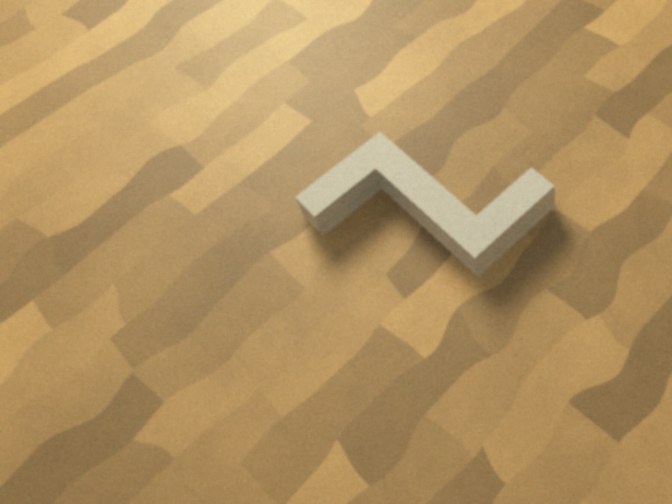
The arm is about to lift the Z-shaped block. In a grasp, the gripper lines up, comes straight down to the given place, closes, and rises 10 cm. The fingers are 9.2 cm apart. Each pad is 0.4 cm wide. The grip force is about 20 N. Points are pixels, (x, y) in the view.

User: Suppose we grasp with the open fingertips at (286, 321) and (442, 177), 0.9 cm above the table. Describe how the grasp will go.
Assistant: It's held firmly, and lifts cleanly.
